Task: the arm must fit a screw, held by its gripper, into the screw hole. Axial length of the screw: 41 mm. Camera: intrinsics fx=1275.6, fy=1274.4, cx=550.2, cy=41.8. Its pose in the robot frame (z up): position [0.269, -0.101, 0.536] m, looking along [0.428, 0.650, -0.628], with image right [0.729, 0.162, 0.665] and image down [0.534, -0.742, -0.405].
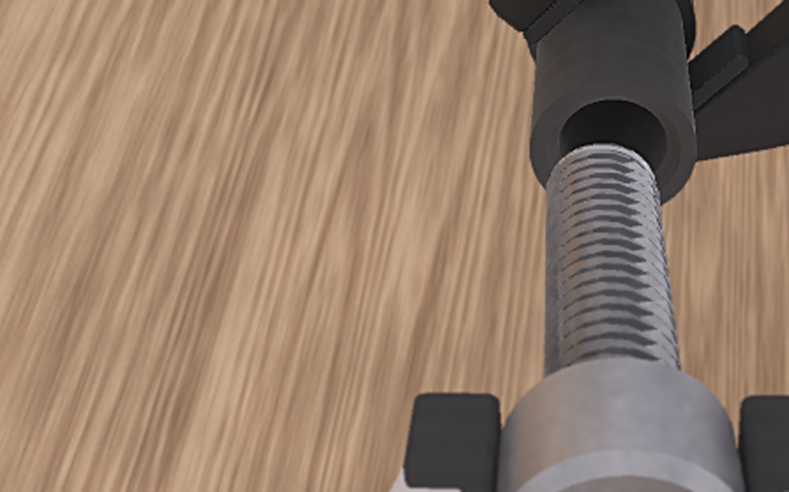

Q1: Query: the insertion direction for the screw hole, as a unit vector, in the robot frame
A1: [0.12, 0.94, -0.32]
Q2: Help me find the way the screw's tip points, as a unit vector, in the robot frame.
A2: [0.16, 0.91, -0.39]
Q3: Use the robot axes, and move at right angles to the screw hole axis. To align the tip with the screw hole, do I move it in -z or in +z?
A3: -z
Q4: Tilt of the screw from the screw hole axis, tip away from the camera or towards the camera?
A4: Away
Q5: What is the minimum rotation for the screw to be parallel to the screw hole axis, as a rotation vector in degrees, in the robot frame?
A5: [5, 0, 2]
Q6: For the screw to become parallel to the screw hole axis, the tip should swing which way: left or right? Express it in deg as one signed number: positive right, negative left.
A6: 1.7
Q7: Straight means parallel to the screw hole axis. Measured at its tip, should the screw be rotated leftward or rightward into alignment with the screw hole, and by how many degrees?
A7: Rightward, 1.7°
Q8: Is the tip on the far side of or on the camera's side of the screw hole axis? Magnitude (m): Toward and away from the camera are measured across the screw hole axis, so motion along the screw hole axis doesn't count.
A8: 0.004 m to the camera's side
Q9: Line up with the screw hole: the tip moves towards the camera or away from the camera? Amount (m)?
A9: 0.004 m away
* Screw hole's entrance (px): (613, 152)
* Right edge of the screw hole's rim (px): (667, 151)
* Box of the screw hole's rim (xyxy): [558, 106, 667, 195]
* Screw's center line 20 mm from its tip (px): (610, 332)
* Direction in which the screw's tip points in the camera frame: [0.00, -0.43, 0.90]
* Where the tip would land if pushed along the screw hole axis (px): (601, 117)
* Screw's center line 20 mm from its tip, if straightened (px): (602, 350)
